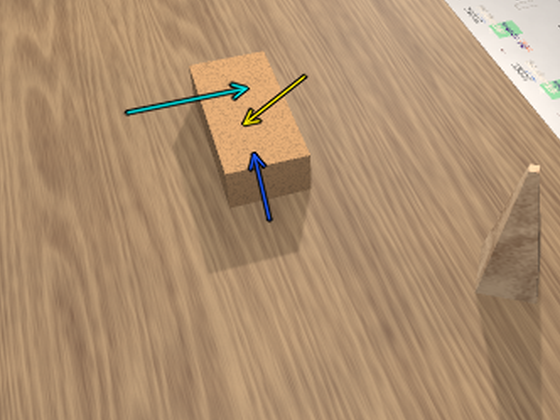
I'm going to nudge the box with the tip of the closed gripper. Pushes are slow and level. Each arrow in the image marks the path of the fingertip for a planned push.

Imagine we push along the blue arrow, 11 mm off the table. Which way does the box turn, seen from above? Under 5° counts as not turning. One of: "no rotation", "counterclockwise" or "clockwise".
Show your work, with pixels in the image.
The push goes from [269, 219] to [254, 154].
In the image, it goes mostly up.
The center of mass is at [247, 124]. Projected to the push's height, it's at [248, 128].
The push's line passes through the center of mass.
Pushing up, through the center of mass, slides it with almost no turn.
Answer: no rotation
